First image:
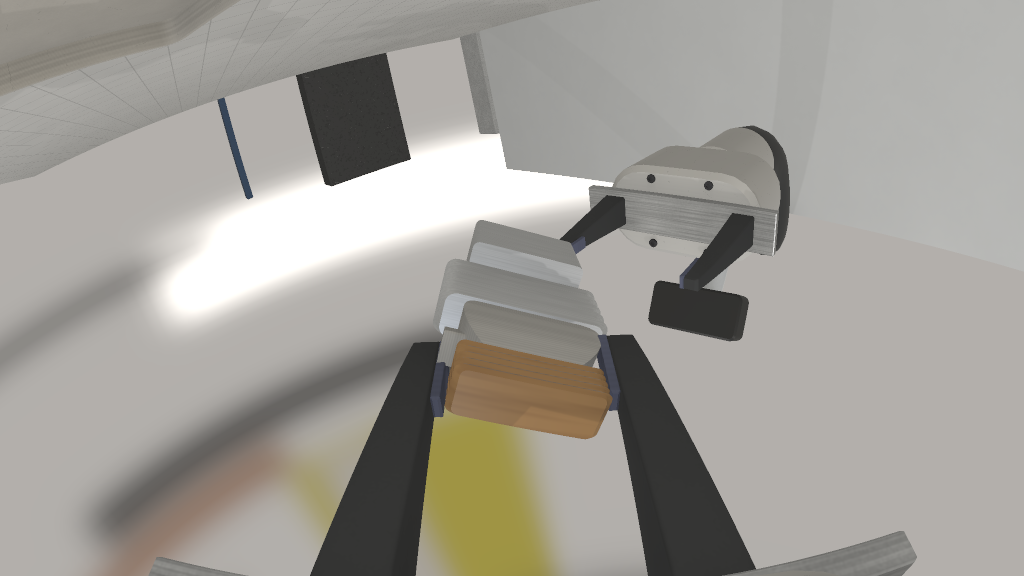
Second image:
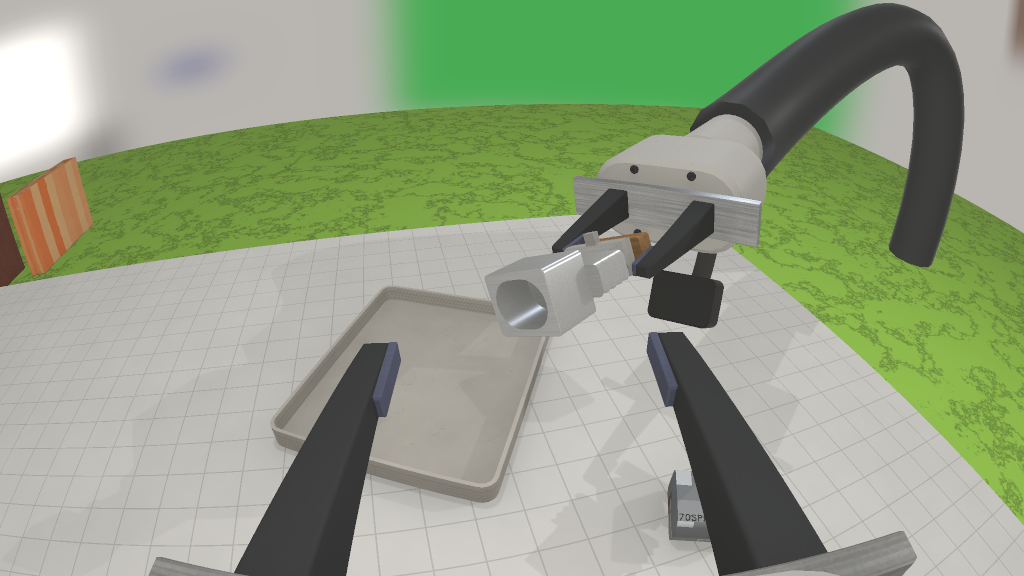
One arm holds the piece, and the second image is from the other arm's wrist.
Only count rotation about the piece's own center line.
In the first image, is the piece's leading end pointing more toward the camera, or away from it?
Away
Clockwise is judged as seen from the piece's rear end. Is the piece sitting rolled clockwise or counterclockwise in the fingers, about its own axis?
Clockwise
